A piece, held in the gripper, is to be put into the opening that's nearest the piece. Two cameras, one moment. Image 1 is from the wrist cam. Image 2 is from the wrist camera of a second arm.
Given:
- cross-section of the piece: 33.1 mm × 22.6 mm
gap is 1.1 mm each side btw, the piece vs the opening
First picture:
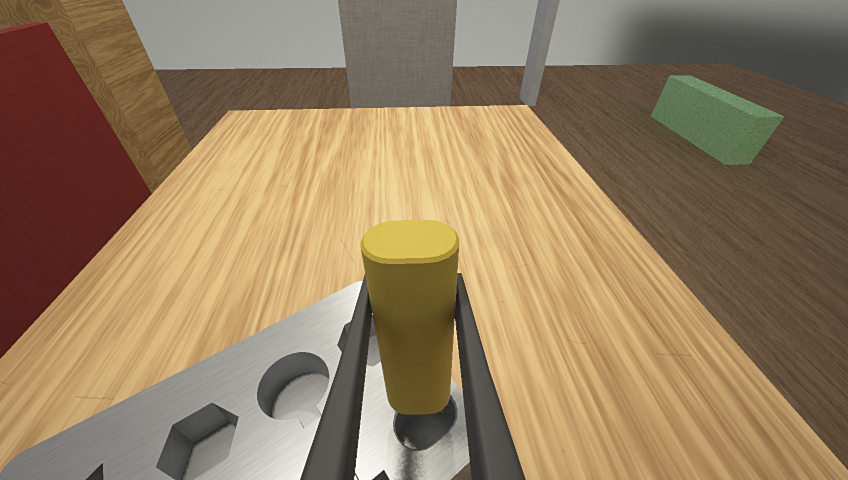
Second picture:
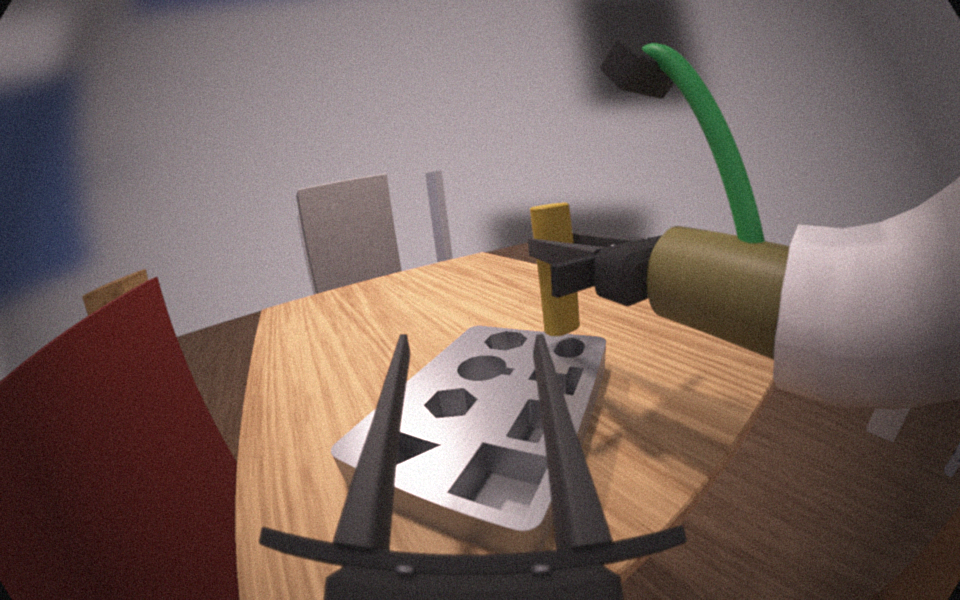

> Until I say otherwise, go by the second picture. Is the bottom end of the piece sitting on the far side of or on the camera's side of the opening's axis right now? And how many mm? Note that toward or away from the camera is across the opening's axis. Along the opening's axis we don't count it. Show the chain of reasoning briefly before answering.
The second picture: leading end at x=562, y=329, opening at x=569, y=347
The first picture: leading end at x=418, y=393, opening at x=425, y=416
Let g be the gap along the axis, d the offset away from the second picture's camera, and s the offset to the right in the second picture
s ≈ -6.4 mm
In the second picture it looks 15.1 mm out along the axis: 0.88 g + 0.47 d + 0.01 s = 15.1
In the first picture it looks -4.3 mm across the axis (right is positive): 0.58 d + 0.81 s = -4.3
Solving: g = 16.4 mm, d = 1.5 mm
Answer: 1.5 mm to the far side
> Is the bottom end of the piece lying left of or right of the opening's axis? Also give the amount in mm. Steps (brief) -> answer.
Leading end at x=562, y=329, opening at x=569, y=347
Gap along the axis ≈ 16.3 mm
Pushed straight in, it lands at x=562, y=346
Its miss has a component of 7.3 px left
Scale that way ≈ 1.14 px/mm
Offset = 7.3 / 1.14 = 6.4 mm
Answer: 6.4 mm left
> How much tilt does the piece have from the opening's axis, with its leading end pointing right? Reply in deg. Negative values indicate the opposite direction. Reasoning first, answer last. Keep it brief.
Leading end at x=562, y=329
50 mm back along its center line: x=557, y=272
If it were straight, that would be at x=560, y=272
The difference has a component of 3.3 px left
At about 1.23 px/mm, that's 3.3 / 1.23 = 2.7 mm
Its tail end leans asin(2.7 / 50) = 3° that way, so its leading end points right
Answer: 3
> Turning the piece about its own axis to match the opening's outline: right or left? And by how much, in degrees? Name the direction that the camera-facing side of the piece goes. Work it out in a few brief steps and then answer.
Across its leading end, its midline runs from x=548, y=335 to x=575, y=323
Matched to the opening, that would run from x=557, y=337 to x=566, y=322
So it's rolled about 36° left
Answer: 36 degrees right
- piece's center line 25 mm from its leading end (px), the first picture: x=417, y=367
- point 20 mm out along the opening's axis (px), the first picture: x=426, y=400
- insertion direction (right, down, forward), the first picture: [-0.01, 0.75, 0.66]
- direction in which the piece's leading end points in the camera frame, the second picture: [0.16, 0.94, 0.31]
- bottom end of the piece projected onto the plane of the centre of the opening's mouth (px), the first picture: x=418, y=406
